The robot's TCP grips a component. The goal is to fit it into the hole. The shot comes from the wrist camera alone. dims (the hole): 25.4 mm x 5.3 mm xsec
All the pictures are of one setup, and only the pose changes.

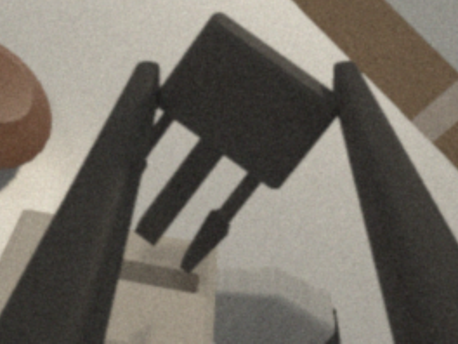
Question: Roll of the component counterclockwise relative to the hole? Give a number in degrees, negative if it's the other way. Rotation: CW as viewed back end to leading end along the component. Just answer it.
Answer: -10
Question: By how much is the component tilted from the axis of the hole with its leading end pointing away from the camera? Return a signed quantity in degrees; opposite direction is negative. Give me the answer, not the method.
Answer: -1
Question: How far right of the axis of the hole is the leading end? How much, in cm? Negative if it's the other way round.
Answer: 0.00
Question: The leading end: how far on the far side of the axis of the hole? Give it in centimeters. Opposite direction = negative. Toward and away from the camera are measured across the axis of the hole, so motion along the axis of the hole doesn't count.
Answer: 0.01
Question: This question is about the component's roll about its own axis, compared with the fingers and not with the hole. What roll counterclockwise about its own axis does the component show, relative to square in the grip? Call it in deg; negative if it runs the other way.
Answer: -10
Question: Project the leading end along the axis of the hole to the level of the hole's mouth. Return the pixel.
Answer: (137, 271)

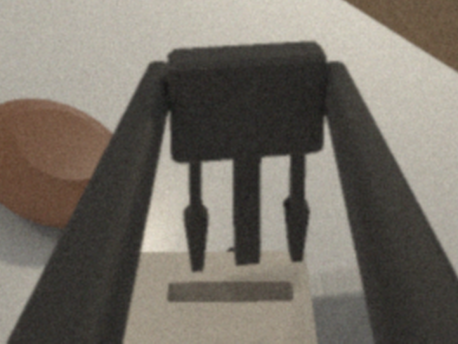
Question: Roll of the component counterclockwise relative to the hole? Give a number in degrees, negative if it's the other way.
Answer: 7
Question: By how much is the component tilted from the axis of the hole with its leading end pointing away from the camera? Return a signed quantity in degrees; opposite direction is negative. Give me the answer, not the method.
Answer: 2
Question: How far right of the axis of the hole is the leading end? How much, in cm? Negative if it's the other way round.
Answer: 0.34
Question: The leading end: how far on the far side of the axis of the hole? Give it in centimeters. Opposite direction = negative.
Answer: 0.03
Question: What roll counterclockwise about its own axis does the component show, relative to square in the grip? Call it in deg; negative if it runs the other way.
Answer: 7
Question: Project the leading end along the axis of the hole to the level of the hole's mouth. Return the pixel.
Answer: (246, 290)

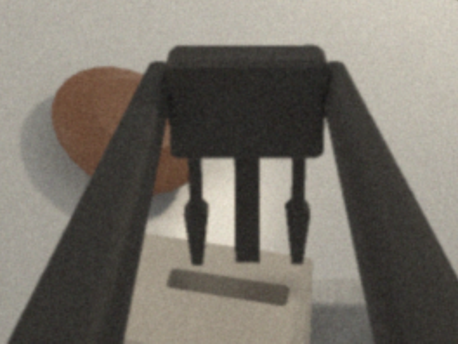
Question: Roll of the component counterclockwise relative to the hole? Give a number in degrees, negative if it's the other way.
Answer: 11
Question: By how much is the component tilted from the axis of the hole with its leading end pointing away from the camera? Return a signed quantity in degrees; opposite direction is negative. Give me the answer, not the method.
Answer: 1
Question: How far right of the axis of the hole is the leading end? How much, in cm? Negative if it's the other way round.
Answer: 0.41
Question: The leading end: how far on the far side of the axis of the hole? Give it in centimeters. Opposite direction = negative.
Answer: -0.13
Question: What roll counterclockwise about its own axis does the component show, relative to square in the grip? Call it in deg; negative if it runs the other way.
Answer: 0
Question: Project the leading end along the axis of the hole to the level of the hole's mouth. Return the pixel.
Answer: (247, 291)

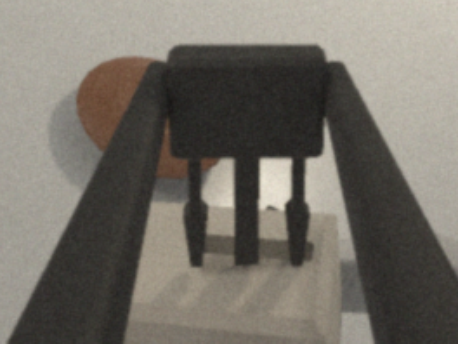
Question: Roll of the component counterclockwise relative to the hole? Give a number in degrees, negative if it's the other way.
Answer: 12
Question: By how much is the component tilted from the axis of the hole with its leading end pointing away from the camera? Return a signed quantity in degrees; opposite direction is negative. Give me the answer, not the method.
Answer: 0
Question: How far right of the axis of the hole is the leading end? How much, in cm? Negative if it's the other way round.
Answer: -0.14
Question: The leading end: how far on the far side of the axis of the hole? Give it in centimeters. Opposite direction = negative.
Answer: -0.40
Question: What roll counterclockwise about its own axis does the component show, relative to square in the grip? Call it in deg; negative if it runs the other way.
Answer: 1
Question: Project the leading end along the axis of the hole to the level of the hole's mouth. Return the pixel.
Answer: (246, 263)

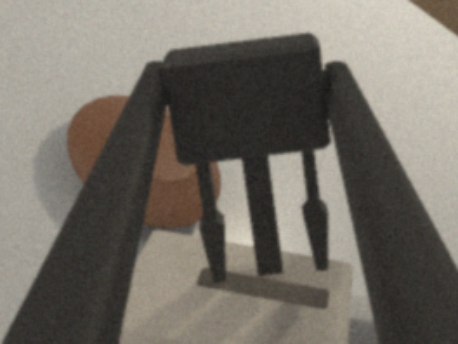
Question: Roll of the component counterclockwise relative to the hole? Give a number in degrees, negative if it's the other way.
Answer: 13
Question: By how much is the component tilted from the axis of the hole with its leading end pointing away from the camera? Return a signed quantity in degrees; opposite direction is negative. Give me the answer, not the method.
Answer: -1
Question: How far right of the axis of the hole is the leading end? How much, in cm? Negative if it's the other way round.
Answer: 0.15
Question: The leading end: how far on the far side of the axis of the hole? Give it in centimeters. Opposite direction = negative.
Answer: 0.22
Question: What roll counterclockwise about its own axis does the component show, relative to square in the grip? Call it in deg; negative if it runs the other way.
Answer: 0
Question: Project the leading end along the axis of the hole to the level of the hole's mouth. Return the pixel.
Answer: (270, 279)

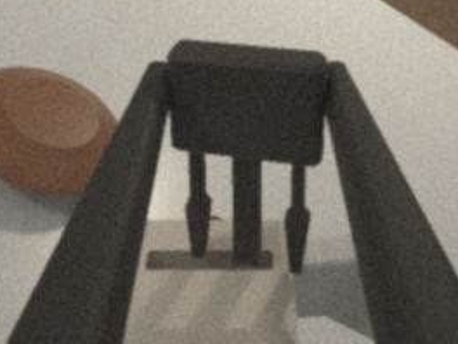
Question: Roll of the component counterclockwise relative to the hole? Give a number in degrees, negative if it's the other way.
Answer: -12
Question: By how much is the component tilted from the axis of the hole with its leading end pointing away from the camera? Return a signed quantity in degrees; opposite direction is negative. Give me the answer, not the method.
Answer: 0
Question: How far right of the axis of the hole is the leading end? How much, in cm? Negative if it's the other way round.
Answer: 0.76
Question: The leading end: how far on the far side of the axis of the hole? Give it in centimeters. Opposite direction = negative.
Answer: 0.03
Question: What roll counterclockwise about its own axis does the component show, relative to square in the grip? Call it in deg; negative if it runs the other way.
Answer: -12
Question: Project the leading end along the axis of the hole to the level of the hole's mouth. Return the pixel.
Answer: (247, 257)

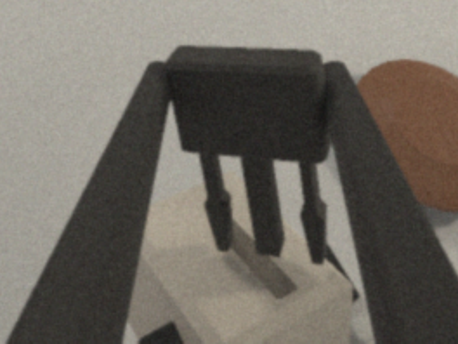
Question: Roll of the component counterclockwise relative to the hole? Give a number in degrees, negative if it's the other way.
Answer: 39
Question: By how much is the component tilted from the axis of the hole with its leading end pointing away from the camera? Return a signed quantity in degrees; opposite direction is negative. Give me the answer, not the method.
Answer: 4
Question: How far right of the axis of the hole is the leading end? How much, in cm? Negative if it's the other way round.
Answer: 0.42
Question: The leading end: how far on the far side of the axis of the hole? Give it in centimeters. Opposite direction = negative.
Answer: -0.19
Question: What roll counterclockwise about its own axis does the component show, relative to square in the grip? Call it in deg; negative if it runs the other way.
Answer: -16
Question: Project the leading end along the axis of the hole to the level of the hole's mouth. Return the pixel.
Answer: (271, 261)

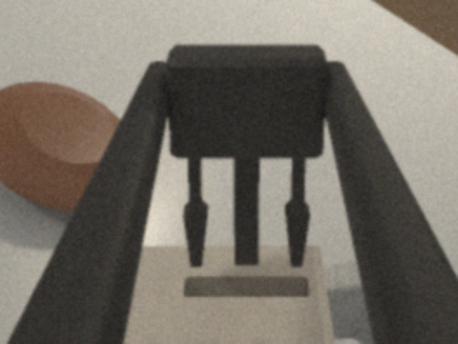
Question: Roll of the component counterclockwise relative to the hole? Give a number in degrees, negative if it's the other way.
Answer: 0
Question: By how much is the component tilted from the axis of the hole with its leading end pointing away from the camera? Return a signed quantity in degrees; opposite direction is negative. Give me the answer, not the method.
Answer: 0
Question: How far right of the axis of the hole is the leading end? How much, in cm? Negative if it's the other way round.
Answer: 0.00
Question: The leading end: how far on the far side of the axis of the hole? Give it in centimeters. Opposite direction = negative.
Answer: 0.00
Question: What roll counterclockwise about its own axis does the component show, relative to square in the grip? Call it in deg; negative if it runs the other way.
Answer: 0
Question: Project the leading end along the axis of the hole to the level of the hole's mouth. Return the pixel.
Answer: (246, 286)
